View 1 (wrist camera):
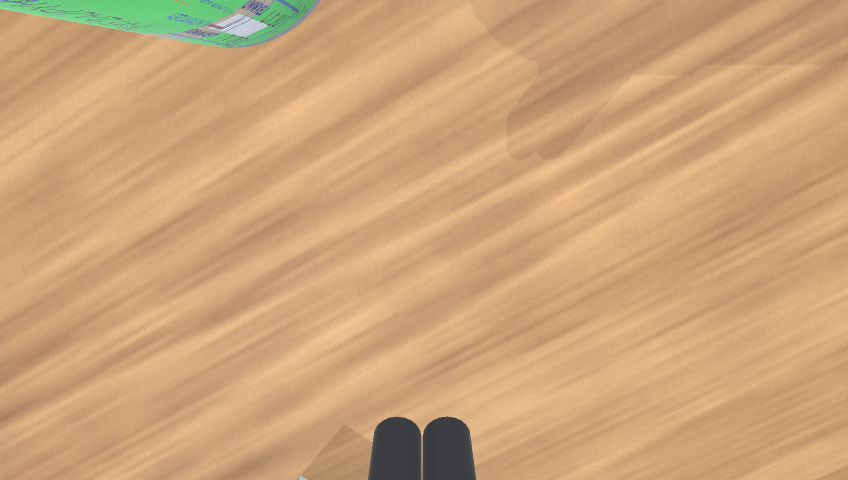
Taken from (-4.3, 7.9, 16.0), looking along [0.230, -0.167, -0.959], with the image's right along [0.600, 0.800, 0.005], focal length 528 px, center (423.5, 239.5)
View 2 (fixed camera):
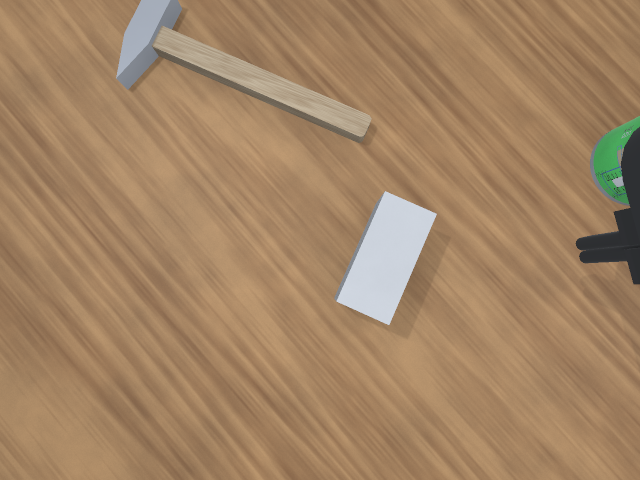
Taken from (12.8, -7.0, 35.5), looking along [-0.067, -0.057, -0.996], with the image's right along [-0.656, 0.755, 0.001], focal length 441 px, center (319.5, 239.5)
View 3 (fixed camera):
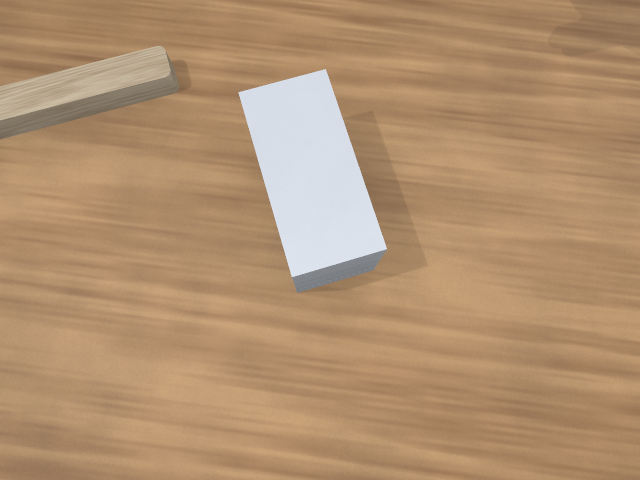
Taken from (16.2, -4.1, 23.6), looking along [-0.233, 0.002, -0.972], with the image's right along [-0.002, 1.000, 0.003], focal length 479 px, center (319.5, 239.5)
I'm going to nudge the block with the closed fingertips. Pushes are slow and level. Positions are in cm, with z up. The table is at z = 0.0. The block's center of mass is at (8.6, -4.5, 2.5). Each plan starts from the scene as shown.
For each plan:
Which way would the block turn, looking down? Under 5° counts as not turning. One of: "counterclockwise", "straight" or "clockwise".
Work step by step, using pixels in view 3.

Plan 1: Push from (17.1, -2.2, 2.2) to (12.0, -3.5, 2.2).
Center of mass: (310, 187)
Path: (362, 377) to (330, 260)
The line of the push goes through the center of mass.
That leaves almost no lever to turn it.
Answer: straight

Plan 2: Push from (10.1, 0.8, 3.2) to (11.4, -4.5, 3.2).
Center of mass: (310, 187)
Path: (427, 213) to (309, 242)
Looking along the push, its line passes 2.7 cm left of the center of mass.
Pushing on the left turns it clockwise.
Answer: clockwise

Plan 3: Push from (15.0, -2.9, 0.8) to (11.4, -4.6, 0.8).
Center of mass: (310, 187)
Path: (344, 329) to (307, 253)
Looking along the push, its line passes 1.3 cm left of the center of mass.
Pushing on the left turns it clockwise.
Answer: clockwise
